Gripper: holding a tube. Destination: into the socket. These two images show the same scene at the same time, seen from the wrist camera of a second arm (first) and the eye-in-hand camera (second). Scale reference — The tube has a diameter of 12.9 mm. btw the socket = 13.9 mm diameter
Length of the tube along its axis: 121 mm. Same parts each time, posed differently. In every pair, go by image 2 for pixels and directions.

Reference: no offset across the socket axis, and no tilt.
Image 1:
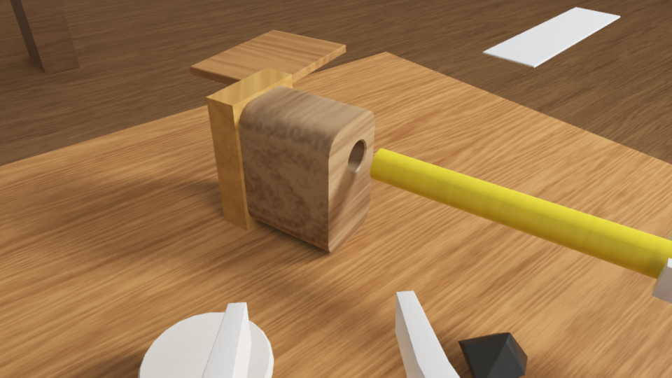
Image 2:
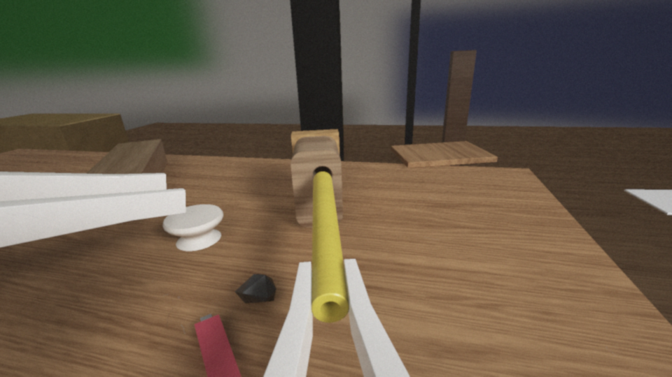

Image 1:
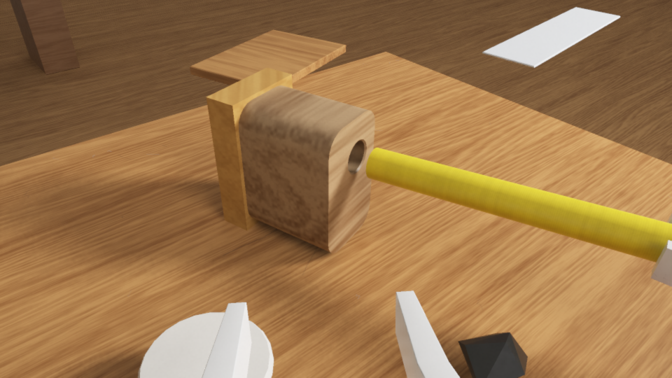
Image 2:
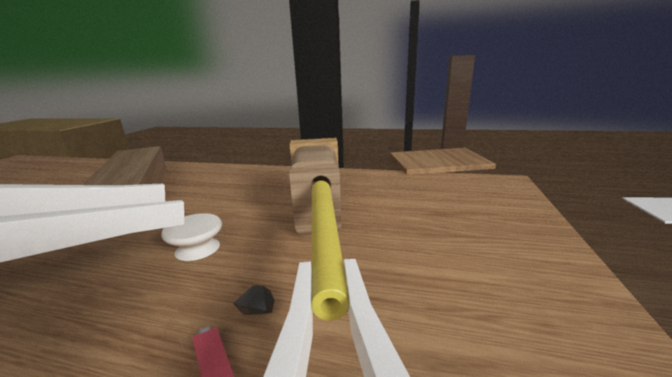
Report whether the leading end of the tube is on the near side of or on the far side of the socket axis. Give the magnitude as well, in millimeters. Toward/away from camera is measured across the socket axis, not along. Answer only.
far side, 0.3 mm
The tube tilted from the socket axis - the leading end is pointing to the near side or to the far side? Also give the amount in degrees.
far side, 3 degrees

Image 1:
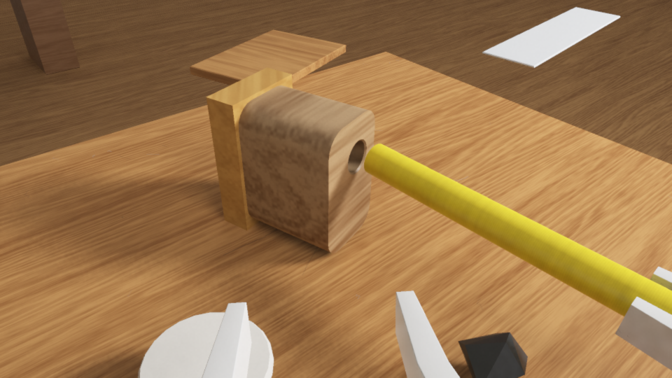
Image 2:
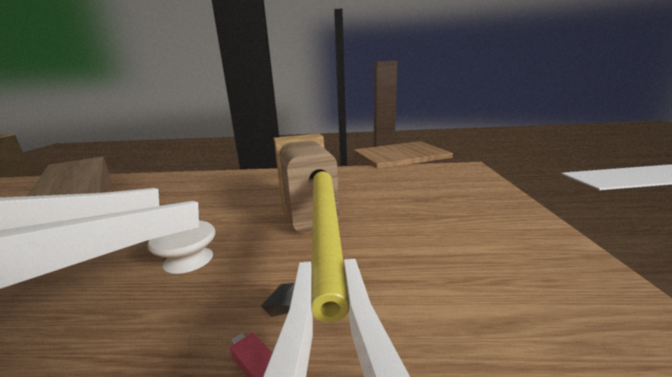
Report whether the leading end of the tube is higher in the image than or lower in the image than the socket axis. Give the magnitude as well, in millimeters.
higher, 1.4 mm
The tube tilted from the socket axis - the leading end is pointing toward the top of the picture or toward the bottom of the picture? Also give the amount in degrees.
up, 2 degrees

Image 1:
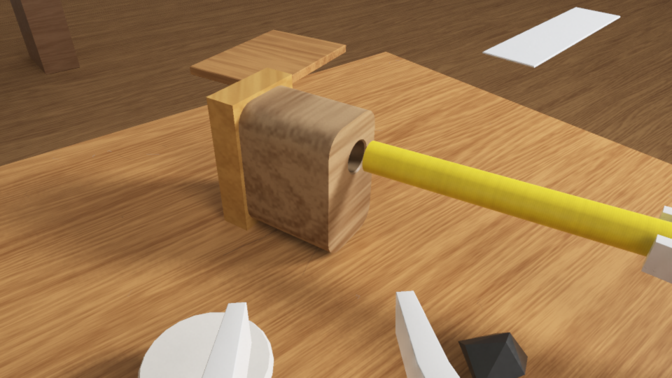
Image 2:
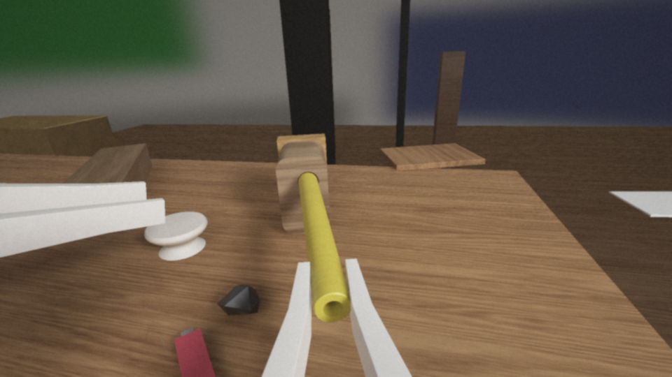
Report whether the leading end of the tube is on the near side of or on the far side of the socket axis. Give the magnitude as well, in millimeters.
near side, 2.3 mm
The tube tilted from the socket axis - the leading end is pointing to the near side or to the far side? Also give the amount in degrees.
0 degrees

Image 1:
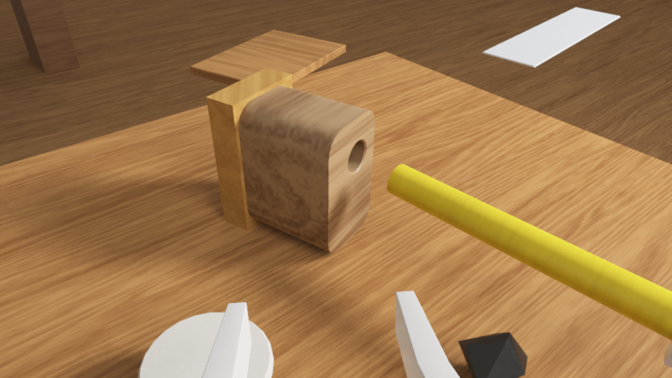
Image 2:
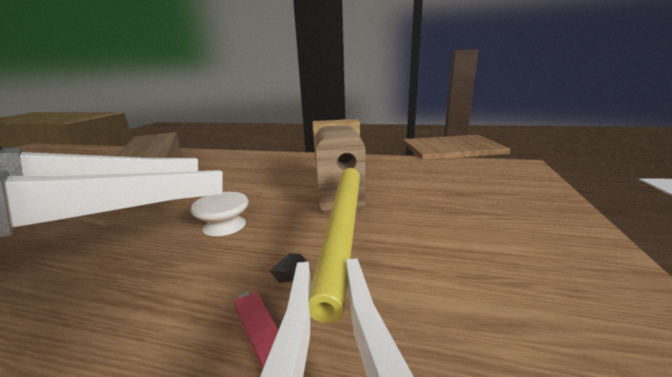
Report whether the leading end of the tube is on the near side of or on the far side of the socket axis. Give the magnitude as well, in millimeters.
far side, 4.6 mm
